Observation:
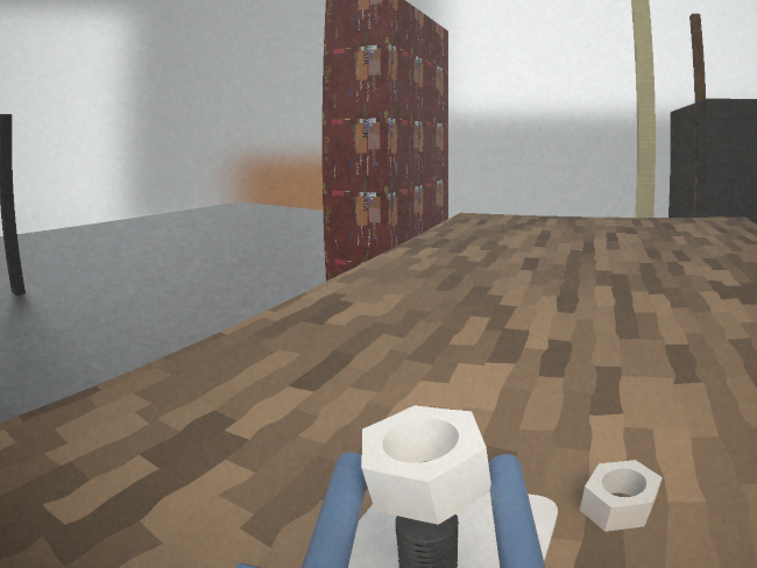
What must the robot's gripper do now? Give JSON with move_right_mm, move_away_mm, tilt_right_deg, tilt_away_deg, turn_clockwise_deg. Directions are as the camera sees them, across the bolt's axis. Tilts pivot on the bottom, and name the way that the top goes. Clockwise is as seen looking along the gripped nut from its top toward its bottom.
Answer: {"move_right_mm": -1.2, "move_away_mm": 0.6, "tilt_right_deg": 8, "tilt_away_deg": 0, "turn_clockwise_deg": 0}
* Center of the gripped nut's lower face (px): (429, 482)
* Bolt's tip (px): (426, 520)
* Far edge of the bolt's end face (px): (426, 501)
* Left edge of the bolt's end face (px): (397, 519)
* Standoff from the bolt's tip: 18.5 mm
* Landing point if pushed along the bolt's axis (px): (430, 521)
